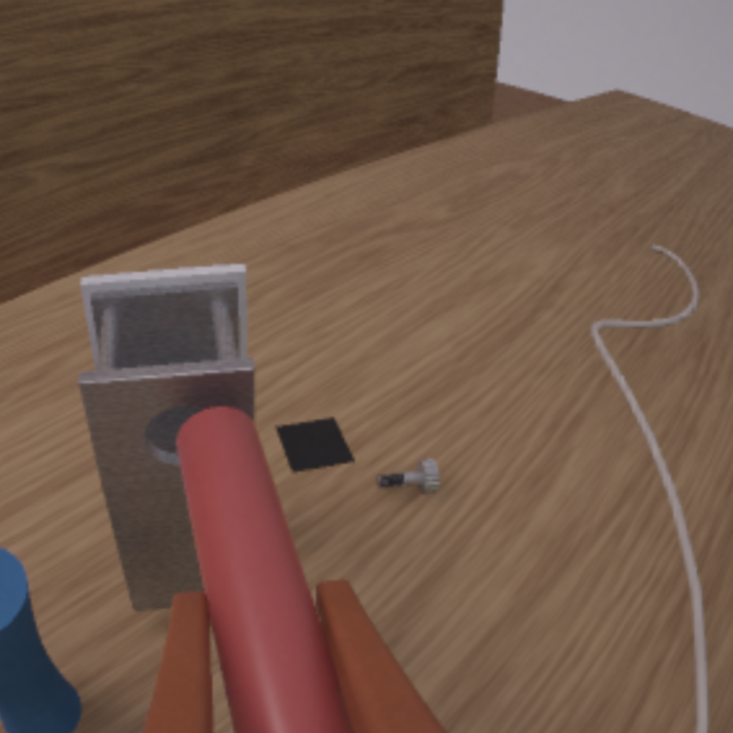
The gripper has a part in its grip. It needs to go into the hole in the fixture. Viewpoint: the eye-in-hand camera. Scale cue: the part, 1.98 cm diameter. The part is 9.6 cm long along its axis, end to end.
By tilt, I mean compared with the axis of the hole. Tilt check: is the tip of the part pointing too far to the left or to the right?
left

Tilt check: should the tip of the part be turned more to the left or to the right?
right

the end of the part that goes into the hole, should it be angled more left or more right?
right

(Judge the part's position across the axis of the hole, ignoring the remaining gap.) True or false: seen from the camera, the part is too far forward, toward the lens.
True

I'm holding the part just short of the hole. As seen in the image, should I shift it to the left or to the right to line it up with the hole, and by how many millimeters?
To the left, 8.1 mm

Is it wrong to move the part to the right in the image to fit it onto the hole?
Yes
